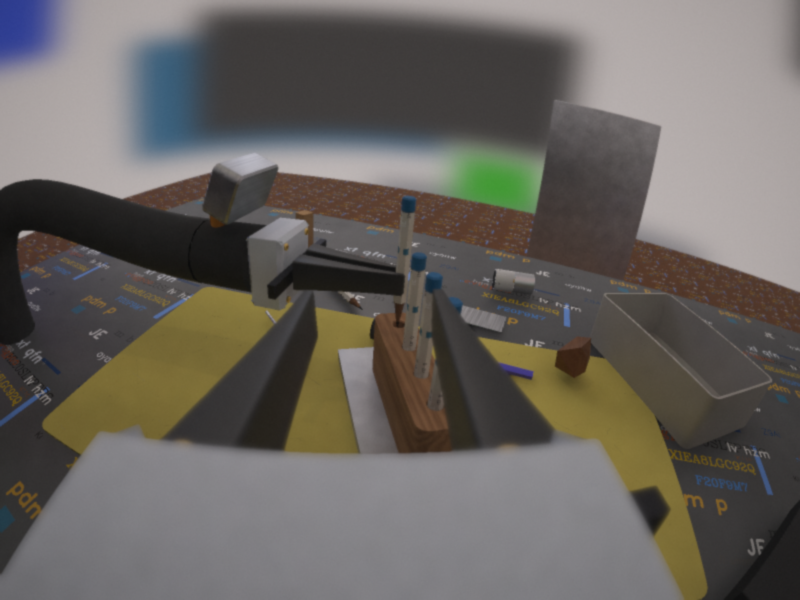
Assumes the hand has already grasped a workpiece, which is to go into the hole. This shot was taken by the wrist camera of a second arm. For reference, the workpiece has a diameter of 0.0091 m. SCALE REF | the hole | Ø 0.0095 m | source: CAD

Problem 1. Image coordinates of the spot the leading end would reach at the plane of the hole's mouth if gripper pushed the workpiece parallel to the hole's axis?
[397, 327]
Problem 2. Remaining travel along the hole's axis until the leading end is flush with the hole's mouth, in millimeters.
0.2 mm
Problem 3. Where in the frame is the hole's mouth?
[398, 324]
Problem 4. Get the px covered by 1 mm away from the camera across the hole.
0.7
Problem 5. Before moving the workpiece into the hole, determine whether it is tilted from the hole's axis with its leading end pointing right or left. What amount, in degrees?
0 deg
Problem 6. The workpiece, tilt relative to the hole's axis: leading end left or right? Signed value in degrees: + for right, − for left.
0
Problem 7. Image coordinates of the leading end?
[397, 326]
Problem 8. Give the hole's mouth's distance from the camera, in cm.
29.8 cm
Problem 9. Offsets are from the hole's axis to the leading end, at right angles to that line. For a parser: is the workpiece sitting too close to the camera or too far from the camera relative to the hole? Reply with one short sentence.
It is too close to the camera.
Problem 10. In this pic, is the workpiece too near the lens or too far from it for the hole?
Too near
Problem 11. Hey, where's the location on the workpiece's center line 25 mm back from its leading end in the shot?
[400, 296]
